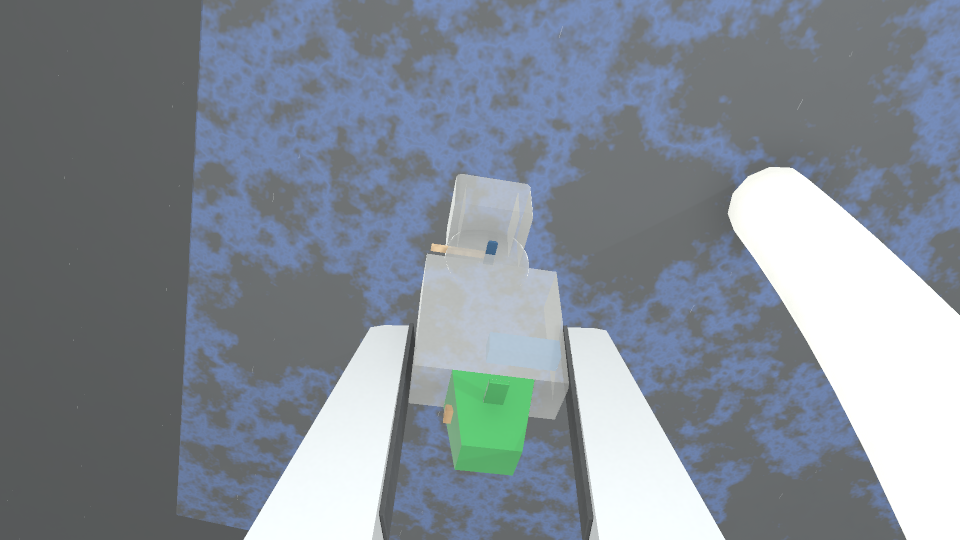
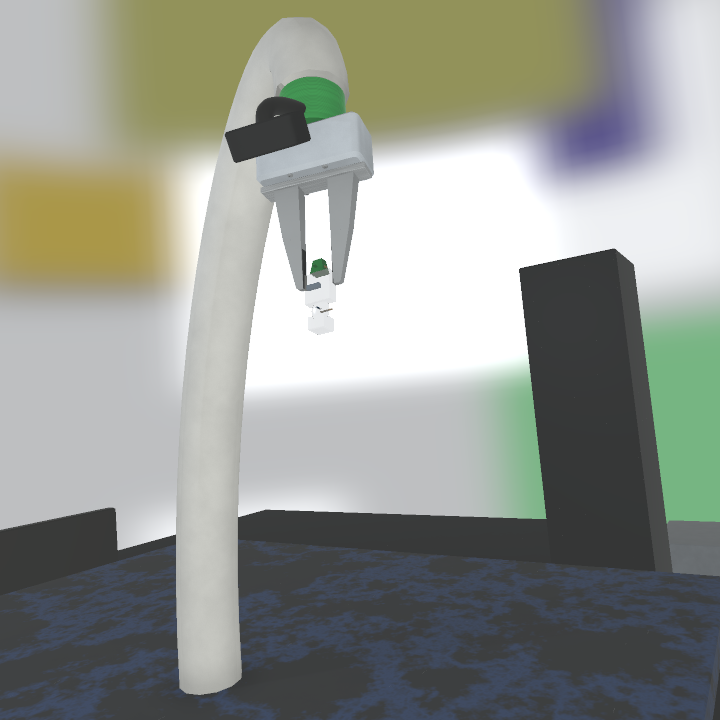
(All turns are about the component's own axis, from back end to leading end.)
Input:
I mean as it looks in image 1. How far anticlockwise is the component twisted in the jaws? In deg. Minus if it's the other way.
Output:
-10
